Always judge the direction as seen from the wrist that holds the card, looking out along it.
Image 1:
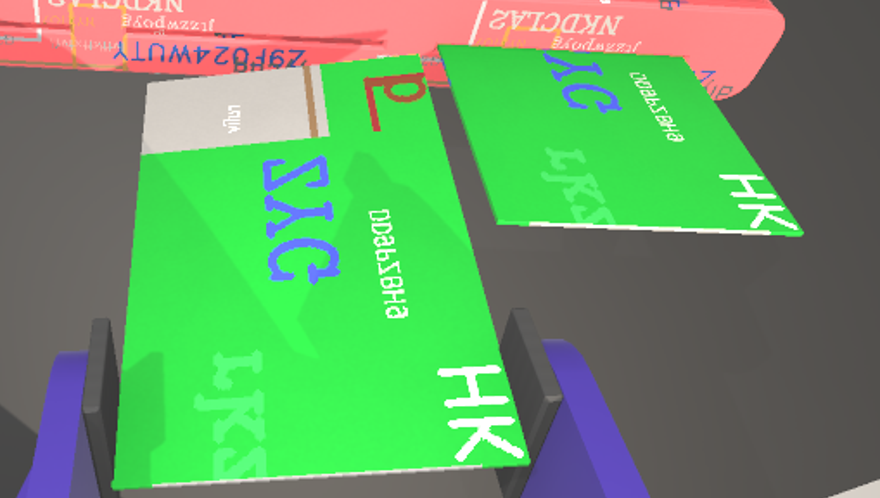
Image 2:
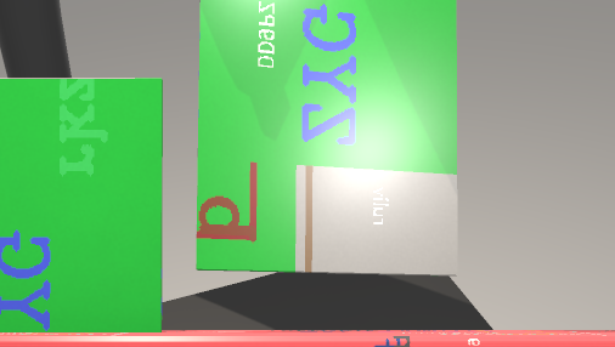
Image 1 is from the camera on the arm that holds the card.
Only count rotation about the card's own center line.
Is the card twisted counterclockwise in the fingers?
Yes
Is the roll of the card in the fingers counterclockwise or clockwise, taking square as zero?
Counterclockwise
